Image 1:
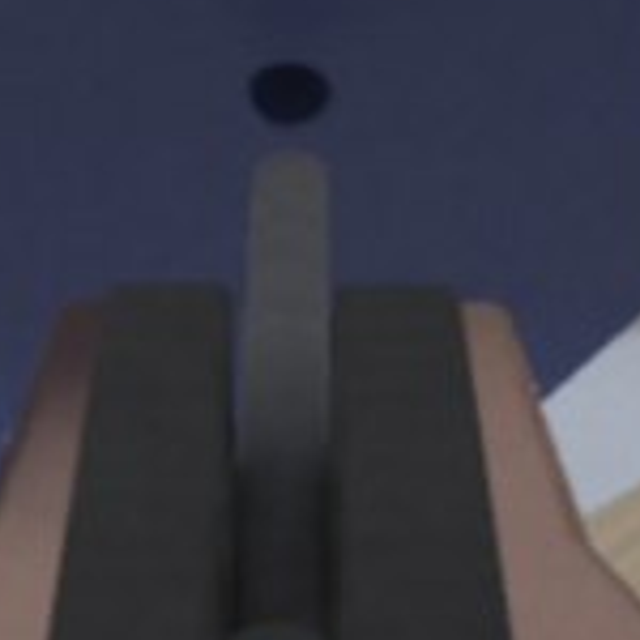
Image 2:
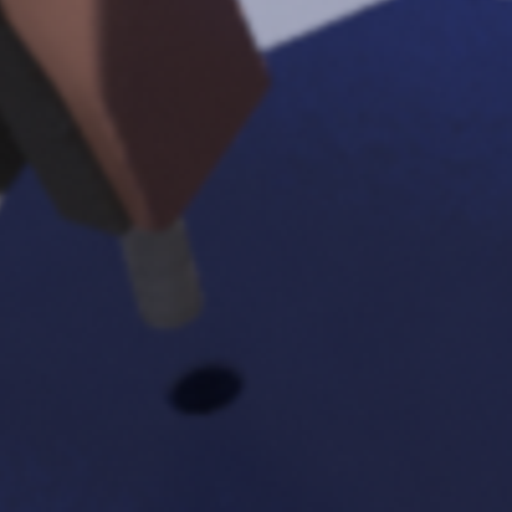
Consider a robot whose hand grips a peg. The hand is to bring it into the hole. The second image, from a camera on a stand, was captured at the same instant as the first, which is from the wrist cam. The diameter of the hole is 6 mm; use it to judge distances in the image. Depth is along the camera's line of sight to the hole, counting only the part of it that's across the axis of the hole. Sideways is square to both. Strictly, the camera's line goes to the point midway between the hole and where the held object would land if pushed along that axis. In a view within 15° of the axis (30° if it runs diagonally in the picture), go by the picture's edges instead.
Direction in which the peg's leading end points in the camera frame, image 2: [0.02, 0.77, 0.64]
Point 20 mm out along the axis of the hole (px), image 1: (286, 292)
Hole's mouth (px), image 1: (289, 98)
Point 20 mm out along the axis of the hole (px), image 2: (156, 214)
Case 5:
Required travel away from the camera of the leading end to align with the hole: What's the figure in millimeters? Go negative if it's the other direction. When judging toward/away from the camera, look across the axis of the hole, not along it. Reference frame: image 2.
0
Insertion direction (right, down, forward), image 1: [-0.01, -0.73, 0.68]
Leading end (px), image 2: (171, 307)
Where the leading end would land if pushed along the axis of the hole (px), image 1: (292, 88)
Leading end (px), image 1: (291, 179)
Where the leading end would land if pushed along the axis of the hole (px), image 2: (195, 392)
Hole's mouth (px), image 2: (204, 386)
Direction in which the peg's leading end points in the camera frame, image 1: [0.01, -0.74, 0.67]
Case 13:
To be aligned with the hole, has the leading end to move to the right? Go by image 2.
Yes
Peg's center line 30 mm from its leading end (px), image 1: (280, 543)
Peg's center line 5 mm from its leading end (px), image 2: (160, 263)
